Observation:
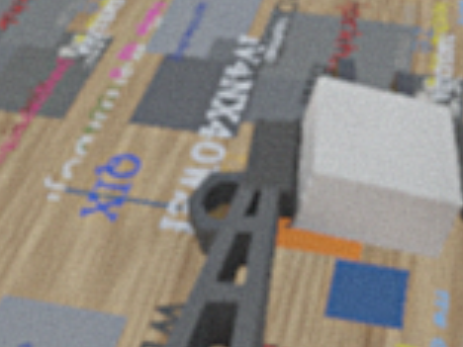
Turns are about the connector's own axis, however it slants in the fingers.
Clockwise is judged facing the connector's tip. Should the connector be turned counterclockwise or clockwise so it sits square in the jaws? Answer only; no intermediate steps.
clockwise
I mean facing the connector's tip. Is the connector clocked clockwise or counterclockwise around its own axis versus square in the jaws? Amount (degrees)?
counterclockwise, 17°
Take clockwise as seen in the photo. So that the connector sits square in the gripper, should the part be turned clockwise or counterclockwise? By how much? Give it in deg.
counterclockwise, 17°
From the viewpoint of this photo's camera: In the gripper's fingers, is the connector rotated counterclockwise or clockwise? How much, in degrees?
clockwise, 17°
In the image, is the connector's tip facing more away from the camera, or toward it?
away
